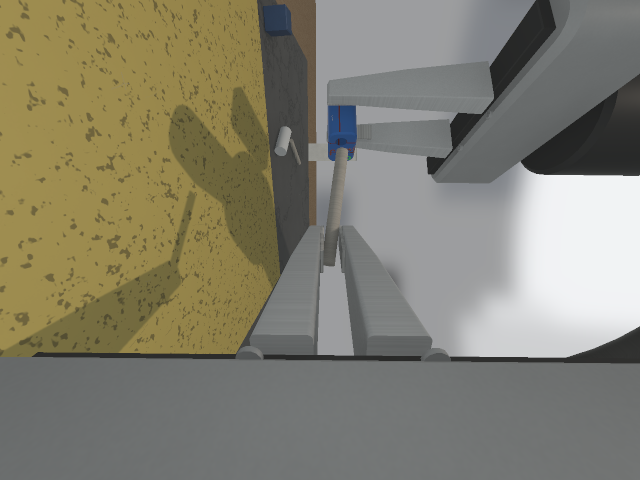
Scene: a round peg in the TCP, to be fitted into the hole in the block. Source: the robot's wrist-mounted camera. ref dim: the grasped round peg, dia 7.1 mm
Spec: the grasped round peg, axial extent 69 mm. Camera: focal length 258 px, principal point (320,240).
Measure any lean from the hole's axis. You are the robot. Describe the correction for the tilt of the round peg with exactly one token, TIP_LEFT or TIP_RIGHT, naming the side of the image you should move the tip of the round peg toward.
TIP_LEFT

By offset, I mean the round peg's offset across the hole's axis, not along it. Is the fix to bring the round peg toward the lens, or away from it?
Away from the lens, 7 mm.

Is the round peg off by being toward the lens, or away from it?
Toward the lens, 7 mm.

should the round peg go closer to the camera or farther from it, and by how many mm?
farther from the camera, 7 mm

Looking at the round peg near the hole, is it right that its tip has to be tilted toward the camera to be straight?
Yes

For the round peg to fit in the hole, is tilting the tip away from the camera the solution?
No
